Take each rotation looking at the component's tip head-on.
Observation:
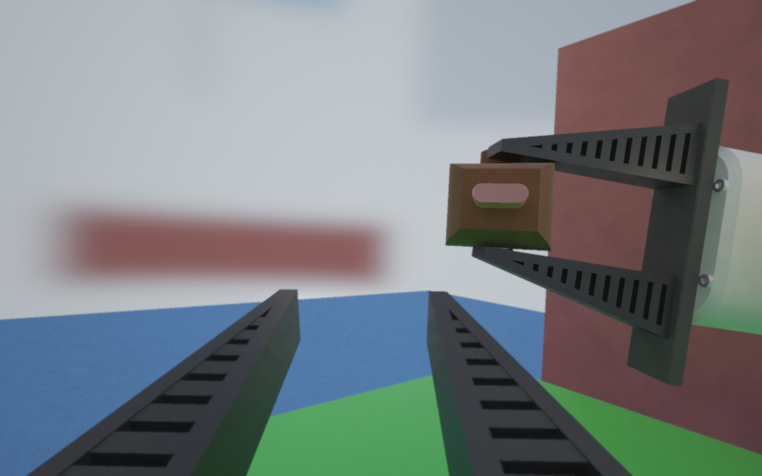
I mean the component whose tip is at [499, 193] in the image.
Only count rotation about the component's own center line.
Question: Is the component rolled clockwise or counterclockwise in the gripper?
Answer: Counterclockwise
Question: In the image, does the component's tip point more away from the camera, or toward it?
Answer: Toward
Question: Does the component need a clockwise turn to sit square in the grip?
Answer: Yes
